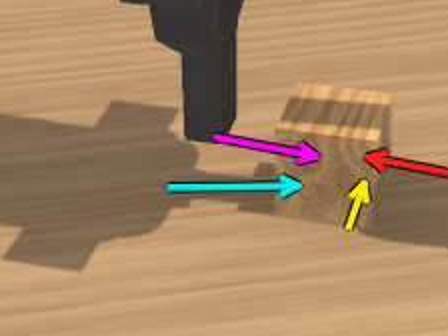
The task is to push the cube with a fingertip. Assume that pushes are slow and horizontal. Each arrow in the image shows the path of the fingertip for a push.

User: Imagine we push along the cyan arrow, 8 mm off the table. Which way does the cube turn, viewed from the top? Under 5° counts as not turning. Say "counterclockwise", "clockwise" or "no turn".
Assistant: counterclockwise
